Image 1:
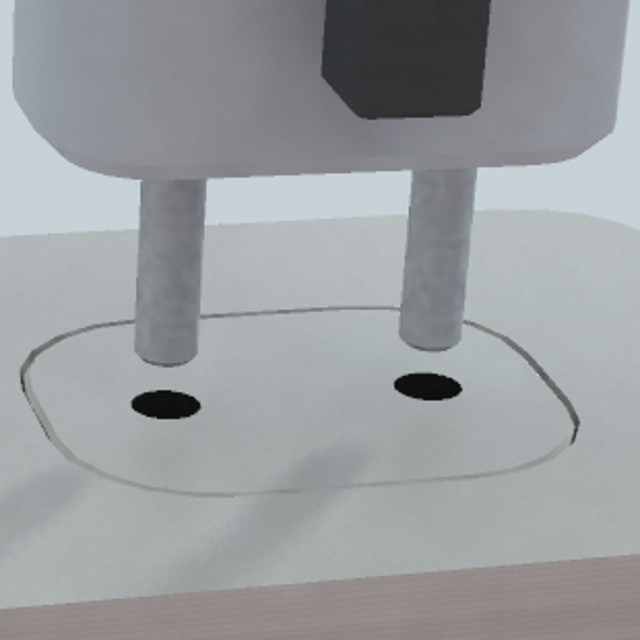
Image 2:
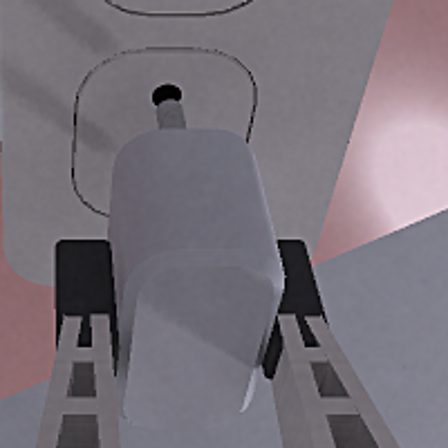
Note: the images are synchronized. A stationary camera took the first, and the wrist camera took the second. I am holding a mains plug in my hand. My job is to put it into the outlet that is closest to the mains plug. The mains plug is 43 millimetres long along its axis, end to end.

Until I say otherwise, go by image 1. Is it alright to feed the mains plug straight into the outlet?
Yes. It's lined up and straight, so push it straight in.
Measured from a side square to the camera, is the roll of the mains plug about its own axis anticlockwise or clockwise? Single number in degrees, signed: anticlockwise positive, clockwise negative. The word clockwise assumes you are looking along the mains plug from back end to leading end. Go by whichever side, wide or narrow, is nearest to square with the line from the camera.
17.9
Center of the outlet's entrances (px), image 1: [298, 395]
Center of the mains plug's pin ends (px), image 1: [298, 349]
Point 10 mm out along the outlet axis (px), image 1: [306, 260]
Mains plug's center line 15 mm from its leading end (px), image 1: [313, 142]
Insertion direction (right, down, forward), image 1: [-0.06, 0.87, 0.50]
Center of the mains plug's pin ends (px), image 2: [163, 153]
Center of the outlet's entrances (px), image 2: [160, 141]
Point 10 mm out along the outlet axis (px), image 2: [167, 180]
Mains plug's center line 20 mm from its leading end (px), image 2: [175, 238]
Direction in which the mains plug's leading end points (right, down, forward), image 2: [0.00, -0.72, 0.69]
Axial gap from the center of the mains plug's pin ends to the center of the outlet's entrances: 3.5 mm
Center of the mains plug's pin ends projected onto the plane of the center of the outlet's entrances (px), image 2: [161, 140]
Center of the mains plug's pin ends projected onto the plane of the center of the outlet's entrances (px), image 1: [296, 395]
